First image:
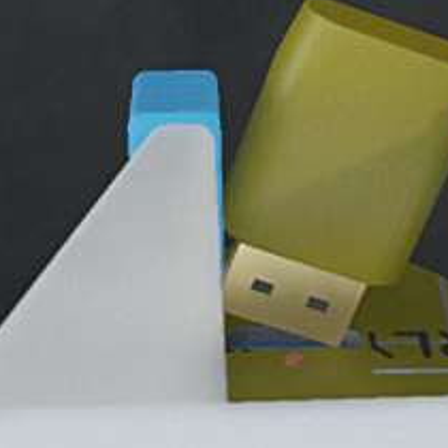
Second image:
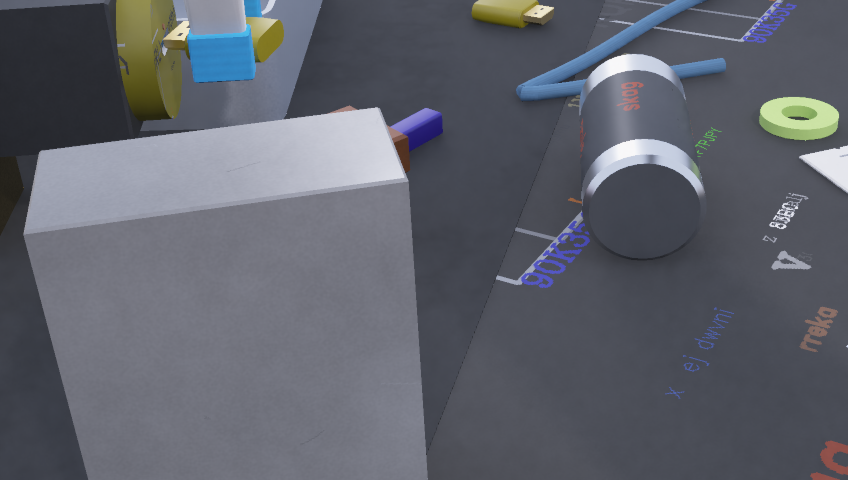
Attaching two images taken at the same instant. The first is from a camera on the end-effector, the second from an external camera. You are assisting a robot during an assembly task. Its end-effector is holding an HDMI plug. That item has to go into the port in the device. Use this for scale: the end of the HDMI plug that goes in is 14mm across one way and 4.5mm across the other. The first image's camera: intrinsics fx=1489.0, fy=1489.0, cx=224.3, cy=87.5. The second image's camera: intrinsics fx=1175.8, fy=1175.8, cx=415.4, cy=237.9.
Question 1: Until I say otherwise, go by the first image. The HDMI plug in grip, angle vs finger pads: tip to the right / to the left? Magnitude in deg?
left, 21 deg

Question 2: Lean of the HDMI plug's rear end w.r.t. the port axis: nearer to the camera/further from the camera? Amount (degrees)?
nearer, 2 deg

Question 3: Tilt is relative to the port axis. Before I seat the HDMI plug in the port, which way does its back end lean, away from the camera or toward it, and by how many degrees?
Toward the camera, by 2 degrees.

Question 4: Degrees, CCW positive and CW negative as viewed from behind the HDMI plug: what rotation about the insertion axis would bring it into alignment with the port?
-3°

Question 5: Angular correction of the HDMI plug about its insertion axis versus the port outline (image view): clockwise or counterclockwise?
clockwise

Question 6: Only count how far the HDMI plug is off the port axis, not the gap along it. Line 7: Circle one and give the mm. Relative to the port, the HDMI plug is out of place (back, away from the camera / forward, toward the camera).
Forward, toward the camera, 1.1 mm

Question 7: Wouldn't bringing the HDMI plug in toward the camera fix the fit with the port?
No

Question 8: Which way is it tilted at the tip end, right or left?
left

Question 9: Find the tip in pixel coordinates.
(274, 319)

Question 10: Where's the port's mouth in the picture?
(293, 337)

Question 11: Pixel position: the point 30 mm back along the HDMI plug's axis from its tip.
(381, 69)

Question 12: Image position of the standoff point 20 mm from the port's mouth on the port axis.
(291, 162)

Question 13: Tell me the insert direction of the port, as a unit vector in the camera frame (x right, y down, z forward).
[0.02, 0.95, 0.30]

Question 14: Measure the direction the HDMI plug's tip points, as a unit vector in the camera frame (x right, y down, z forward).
[-0.34, 0.88, 0.33]

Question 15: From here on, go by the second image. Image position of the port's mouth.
(165, 42)

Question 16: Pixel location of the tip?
(174, 36)

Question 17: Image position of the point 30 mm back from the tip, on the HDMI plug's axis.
(259, 40)

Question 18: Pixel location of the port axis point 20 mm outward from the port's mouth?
(228, 38)

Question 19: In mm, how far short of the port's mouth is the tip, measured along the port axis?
2.7 mm

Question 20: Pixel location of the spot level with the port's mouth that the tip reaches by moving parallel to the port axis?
(165, 37)

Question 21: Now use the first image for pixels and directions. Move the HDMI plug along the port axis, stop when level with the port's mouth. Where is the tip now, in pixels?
(274, 342)

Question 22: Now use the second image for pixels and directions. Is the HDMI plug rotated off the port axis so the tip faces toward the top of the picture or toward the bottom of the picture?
up

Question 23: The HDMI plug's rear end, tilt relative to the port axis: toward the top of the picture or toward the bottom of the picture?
down
